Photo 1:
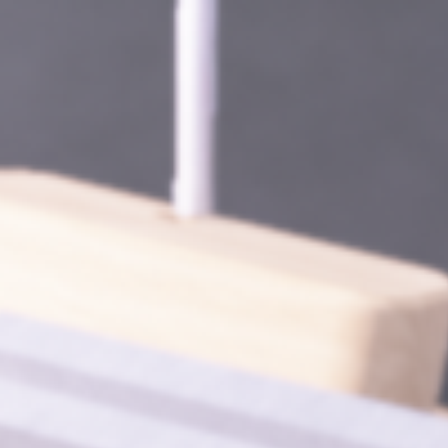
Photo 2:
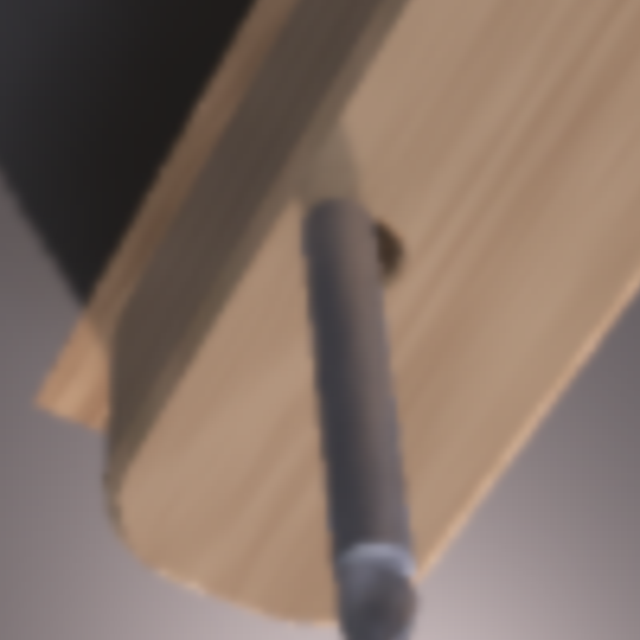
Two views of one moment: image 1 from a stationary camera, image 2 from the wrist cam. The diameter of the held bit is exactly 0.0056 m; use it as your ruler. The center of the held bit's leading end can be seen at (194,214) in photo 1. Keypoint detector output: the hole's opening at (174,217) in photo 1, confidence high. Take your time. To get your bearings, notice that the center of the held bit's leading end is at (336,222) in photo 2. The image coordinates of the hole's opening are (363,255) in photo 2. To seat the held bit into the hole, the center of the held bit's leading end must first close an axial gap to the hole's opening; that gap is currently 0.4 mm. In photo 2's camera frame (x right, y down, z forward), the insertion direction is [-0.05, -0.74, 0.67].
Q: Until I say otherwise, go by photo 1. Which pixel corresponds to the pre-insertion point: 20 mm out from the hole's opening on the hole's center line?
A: (194,92)
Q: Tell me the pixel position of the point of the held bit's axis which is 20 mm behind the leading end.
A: (196,89)
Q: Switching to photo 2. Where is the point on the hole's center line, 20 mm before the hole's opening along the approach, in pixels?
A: (375,413)
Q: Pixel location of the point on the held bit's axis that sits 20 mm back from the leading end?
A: (356,411)
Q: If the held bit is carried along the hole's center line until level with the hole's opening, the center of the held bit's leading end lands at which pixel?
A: (336,219)
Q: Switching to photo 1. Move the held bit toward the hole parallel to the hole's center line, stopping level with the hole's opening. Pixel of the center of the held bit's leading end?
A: (194,217)
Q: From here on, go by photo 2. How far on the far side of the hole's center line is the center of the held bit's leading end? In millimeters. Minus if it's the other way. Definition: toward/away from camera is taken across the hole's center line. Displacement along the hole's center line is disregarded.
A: -3.3
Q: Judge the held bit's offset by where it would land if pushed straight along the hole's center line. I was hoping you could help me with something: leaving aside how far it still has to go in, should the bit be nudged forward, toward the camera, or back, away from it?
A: back
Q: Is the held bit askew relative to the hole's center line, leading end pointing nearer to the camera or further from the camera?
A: nearer
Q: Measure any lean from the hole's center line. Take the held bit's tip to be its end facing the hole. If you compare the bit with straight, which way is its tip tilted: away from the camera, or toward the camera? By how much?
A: Toward the camera, 8.3 degrees
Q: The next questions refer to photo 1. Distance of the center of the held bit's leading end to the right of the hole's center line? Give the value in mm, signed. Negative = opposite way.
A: +3.2
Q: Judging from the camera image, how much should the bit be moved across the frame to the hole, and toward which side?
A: 3.2 mm toward the left
